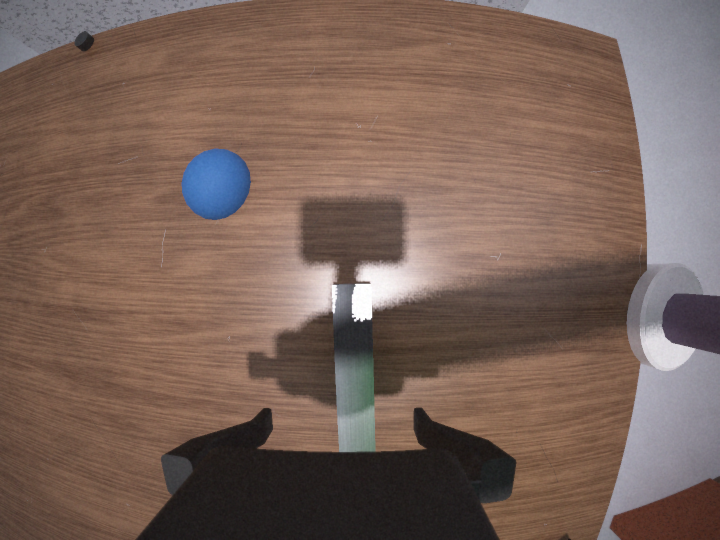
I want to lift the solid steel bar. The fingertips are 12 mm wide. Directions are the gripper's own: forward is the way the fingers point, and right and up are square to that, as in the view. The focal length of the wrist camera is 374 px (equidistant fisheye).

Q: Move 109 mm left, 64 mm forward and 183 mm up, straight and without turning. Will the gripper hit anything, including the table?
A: No

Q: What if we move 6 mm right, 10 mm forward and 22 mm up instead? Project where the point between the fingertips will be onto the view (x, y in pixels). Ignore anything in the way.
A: (353, 371)

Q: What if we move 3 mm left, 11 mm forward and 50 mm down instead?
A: (341, 494)

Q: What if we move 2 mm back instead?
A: (342, 423)

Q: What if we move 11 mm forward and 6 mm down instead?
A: (343, 423)
